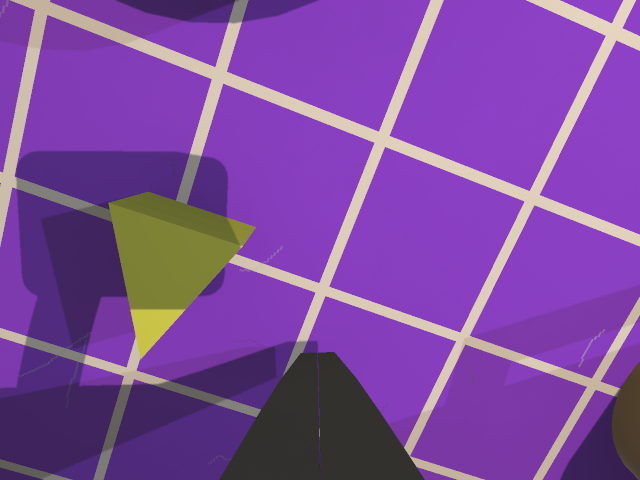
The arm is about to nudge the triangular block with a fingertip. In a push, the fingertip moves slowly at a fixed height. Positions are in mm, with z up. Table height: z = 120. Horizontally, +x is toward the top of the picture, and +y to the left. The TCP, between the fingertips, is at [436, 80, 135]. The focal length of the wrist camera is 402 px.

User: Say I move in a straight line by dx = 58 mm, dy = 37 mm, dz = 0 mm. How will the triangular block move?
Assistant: It slides, and turns counterclockwise by about 60° (seen from above).

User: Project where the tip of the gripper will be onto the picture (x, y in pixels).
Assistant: [191, 189]

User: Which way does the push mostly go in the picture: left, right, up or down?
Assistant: up

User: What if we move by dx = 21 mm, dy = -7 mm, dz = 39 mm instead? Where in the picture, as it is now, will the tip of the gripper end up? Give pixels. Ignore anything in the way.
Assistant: [353, 374]

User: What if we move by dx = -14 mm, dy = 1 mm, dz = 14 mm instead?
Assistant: [315, 435]

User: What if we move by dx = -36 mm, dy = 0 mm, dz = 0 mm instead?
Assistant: [318, 460]

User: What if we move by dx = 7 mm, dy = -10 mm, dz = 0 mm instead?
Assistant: [348, 346]
